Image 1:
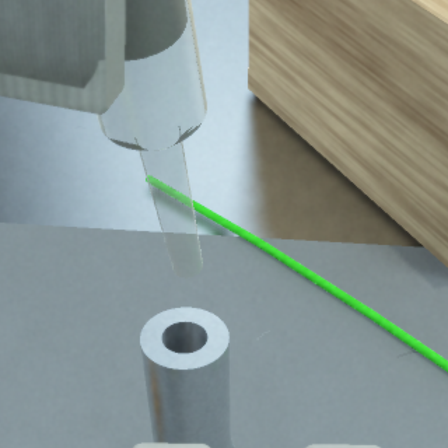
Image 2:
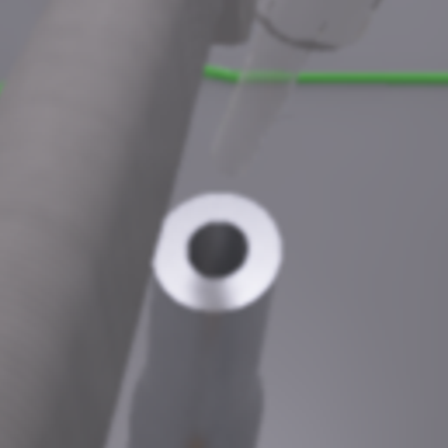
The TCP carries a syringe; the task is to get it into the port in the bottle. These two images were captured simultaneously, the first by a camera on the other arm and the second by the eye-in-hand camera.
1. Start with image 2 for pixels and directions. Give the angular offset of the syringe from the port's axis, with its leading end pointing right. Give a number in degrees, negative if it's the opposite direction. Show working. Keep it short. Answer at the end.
Leading end at [230, 157]
20 mm back along its center line: [290, 28]
If it were straight, that would be at [250, 8]
The difference has a component of 42.6 px right
At about 11.33 px/mm, that's 42.6 / 11.33 = 3.8 mm
Its top leans asin(3.8 / 20) = 11° that way, so its leading end points left
Answer: -11
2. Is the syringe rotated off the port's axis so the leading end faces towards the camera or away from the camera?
away
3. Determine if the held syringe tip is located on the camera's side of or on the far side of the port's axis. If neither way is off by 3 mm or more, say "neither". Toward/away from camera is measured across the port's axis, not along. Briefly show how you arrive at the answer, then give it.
Image 2: leading end at [230, 157], port at [217, 248]
Image 1: leading end at [187, 266], port at [184, 337]
Let g be the gap along the axis, d the offset away from image 2's camera, and s the offset to the right in image 2
s ≈ 0.1 mm
In image 2 it looks 8.2 mm out along the axis: 0.55 g + 0.84 d = 8.2
In image 1 it looks 9.4 mm out along the axis: 0.73 g - 0.14 d - 0.67 s = 9.4
Solving: g = 13.2 mm, d = 1.1 mm
Answer: neither
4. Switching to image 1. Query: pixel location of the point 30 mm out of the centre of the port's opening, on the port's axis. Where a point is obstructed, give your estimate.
[171, 150]
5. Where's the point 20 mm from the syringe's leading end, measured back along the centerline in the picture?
[160, 146]
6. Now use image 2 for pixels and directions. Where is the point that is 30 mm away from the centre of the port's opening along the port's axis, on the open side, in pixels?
[244, 44]
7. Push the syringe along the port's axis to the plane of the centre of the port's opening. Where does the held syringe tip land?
[220, 238]
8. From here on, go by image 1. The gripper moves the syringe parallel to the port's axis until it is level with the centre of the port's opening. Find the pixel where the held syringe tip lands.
[192, 338]
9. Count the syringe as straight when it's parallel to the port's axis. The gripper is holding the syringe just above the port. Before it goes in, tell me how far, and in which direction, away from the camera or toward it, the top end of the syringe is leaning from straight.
10 degrees, toward the camera
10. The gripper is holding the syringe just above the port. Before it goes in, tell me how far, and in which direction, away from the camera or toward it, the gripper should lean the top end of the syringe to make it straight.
10 degrees, away from the camera
